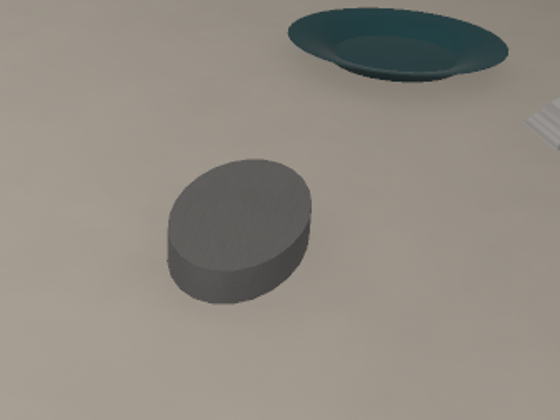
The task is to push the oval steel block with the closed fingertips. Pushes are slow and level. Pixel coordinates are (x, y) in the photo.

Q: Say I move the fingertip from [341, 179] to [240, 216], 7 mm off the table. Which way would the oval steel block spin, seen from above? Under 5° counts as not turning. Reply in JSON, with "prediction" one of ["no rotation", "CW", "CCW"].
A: {"prediction": "CCW"}
